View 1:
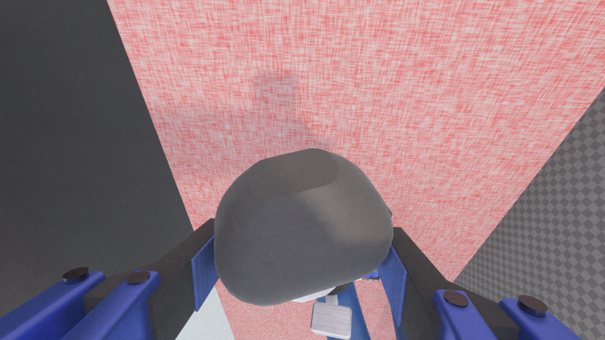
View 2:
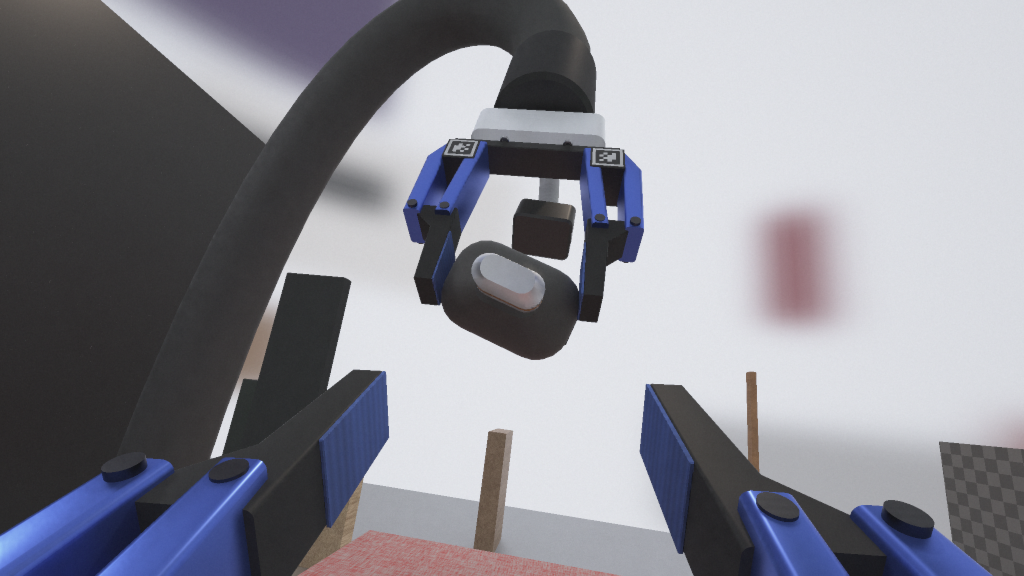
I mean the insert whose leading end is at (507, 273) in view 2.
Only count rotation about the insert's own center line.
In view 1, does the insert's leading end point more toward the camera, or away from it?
away

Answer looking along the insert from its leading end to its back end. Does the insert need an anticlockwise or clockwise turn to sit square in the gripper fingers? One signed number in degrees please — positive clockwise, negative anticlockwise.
-19

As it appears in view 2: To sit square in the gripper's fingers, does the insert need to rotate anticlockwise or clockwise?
anticlockwise

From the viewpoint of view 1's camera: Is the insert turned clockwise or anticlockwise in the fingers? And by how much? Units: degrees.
anticlockwise, 19°

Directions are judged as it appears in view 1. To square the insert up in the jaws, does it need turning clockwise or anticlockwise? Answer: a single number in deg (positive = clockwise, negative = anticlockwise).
19
